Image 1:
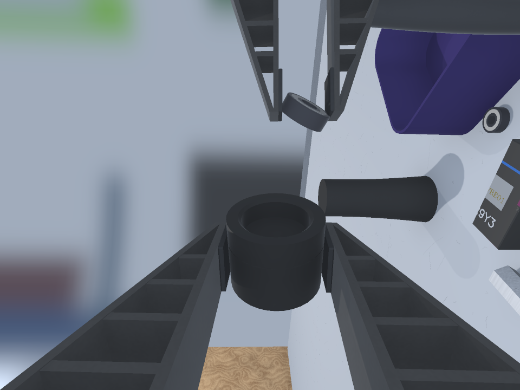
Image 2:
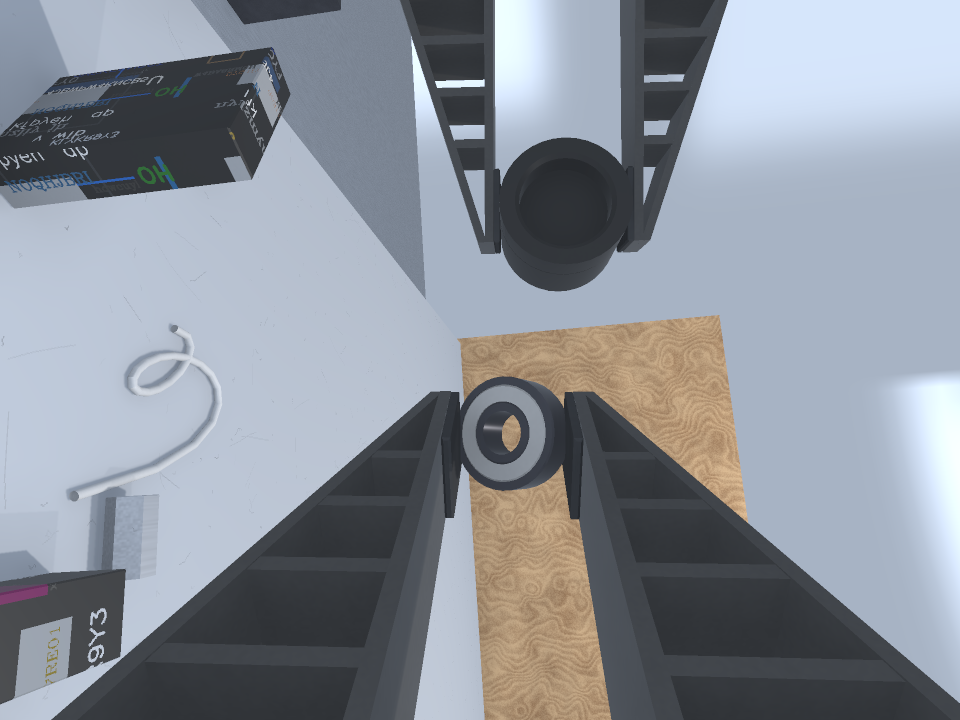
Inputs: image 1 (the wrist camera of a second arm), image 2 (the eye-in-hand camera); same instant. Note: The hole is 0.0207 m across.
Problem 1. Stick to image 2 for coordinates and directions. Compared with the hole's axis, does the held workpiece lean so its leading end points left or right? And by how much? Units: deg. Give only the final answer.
29° right
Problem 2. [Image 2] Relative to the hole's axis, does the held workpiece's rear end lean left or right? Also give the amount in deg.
29° left
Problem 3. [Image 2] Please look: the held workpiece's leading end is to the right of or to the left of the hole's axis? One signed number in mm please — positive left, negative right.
10.9
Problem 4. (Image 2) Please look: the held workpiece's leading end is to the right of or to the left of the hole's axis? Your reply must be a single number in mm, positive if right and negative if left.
-10.9
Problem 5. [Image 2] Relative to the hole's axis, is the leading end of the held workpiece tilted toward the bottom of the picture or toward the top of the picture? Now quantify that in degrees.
1° down
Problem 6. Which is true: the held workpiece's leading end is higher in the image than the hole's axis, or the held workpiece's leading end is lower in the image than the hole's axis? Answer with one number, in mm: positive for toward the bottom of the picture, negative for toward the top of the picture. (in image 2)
52.0
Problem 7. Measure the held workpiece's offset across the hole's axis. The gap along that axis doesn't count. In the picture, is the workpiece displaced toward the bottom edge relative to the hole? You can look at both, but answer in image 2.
Yes
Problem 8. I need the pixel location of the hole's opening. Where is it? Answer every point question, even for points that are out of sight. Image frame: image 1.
(275, 215)
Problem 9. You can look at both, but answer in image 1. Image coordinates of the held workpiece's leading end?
(300, 119)
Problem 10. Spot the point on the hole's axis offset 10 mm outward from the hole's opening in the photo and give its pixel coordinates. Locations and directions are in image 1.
(275, 185)
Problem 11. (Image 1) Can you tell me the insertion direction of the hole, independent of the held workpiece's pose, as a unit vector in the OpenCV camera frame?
[0.02, 0.89, 0.46]
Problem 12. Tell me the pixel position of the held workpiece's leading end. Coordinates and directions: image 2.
(519, 433)
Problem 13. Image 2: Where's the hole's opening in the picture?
(565, 199)
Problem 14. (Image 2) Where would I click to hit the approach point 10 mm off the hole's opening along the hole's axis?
(570, 180)
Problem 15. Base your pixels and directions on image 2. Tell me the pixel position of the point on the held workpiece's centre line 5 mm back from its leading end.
(506, 432)
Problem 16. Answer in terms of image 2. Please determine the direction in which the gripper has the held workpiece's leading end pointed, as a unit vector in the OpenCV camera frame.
[0.52, 0.14, 0.84]
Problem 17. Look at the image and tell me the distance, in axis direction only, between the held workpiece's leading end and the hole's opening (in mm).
15.9
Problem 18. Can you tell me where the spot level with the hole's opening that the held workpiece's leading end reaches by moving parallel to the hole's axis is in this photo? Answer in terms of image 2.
(518, 435)
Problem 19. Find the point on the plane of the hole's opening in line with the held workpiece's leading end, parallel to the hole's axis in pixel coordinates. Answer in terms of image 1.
(299, 154)
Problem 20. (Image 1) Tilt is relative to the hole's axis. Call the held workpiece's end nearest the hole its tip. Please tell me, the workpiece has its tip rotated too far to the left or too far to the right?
Too far to the left.
